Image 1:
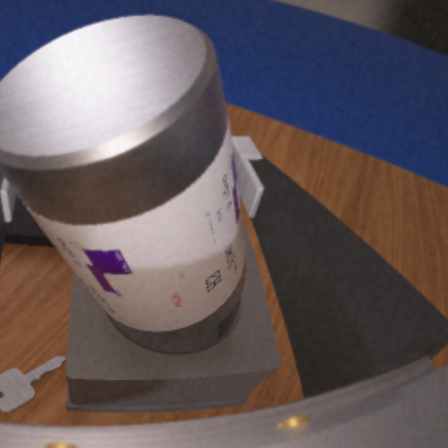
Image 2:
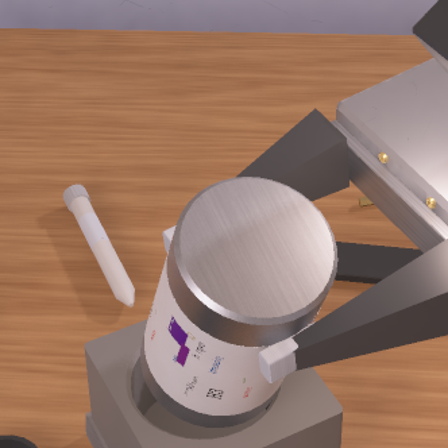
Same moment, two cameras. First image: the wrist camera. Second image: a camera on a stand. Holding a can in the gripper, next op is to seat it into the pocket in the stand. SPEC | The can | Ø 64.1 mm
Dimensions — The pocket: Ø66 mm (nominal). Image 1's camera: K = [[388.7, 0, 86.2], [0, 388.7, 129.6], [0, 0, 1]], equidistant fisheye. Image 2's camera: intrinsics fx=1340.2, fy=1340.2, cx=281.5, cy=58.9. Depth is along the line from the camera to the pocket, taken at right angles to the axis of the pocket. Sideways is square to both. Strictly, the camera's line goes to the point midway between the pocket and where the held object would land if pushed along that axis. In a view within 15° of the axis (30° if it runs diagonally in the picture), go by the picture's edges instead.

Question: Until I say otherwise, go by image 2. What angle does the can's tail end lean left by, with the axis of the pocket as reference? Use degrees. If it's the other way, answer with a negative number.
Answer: -10
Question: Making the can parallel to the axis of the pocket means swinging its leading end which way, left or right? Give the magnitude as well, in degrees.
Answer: 10° right
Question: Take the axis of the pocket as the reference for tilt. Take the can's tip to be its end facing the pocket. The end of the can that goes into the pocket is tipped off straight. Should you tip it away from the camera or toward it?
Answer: toward
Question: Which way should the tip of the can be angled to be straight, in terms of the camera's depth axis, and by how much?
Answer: Toward the camera, 18°
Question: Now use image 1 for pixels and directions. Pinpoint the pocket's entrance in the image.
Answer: (174, 285)
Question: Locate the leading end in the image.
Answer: (172, 275)
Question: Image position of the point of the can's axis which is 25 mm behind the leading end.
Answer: (160, 245)
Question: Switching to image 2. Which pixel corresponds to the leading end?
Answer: (211, 359)
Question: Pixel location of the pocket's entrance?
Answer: (204, 376)
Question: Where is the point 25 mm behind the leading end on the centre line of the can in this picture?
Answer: (221, 335)
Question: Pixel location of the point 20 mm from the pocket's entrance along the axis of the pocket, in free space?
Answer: (203, 345)
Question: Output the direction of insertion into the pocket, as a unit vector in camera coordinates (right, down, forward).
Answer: [-0.01, 0.82, 0.58]
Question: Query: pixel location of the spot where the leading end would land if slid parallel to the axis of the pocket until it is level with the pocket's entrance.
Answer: (212, 379)
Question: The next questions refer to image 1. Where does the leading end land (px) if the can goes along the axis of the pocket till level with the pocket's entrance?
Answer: (167, 290)
